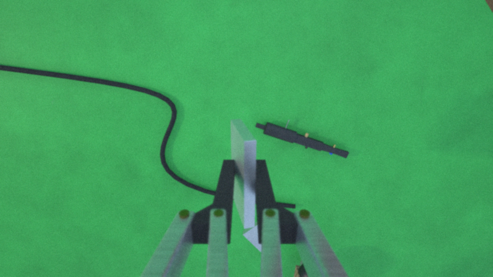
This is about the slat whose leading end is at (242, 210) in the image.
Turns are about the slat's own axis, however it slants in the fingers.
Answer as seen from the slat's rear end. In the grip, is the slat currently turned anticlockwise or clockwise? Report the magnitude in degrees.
15 degrees anticlockwise
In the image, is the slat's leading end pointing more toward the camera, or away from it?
Away
